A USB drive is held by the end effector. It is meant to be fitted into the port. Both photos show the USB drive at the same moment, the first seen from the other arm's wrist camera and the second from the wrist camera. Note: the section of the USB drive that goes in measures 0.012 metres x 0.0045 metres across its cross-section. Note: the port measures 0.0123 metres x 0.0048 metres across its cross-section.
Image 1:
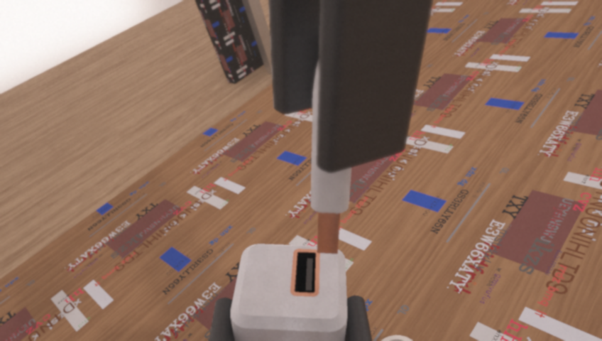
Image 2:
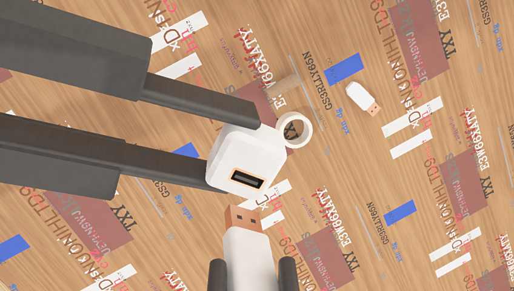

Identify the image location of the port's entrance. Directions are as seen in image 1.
(305, 271)

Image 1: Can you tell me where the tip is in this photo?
(327, 235)

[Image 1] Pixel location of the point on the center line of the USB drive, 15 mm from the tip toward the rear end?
(330, 180)

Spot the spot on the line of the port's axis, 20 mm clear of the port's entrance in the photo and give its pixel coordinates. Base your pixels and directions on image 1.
(306, 212)

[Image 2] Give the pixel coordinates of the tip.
(241, 212)

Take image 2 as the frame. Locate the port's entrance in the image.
(247, 179)

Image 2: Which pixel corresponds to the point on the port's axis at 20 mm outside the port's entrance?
(249, 215)

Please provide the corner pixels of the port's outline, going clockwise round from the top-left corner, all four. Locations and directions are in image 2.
(235, 169), (264, 180), (259, 189), (230, 178)

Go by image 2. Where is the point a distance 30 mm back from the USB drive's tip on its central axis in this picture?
(252, 283)

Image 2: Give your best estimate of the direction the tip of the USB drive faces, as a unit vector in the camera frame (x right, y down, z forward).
[-0.14, -0.55, 0.82]

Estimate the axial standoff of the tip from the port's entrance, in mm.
13 mm

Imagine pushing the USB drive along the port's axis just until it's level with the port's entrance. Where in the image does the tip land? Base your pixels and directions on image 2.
(241, 188)

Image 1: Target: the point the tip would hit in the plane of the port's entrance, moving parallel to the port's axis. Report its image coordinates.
(325, 273)

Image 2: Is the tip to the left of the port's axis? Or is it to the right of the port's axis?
left

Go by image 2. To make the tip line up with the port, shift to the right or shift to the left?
right

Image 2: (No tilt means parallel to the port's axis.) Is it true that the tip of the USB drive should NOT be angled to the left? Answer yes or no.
yes

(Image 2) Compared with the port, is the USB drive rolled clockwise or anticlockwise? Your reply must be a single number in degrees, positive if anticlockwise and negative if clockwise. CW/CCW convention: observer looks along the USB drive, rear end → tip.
-1

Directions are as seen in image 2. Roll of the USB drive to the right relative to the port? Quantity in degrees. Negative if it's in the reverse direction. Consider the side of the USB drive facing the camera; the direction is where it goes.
+1

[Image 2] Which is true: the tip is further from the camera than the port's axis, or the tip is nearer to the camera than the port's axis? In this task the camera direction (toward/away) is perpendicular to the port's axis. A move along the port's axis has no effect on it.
further

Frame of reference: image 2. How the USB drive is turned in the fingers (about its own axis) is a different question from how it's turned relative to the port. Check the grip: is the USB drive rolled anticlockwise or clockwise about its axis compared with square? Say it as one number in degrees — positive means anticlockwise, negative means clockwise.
-29

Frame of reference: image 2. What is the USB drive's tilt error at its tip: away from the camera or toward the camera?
The tip is off by 2° toward the camera.

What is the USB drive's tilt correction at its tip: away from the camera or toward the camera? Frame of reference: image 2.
The tip needs 2° away from the camera.

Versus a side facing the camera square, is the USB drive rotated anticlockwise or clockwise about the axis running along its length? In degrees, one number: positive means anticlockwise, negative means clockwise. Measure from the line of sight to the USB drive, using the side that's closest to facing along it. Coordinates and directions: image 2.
-33

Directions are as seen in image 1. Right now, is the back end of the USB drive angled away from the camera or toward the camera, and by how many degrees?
Away from the camera, 6 degrees

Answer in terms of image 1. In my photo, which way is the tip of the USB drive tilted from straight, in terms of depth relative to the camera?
Toward the camera
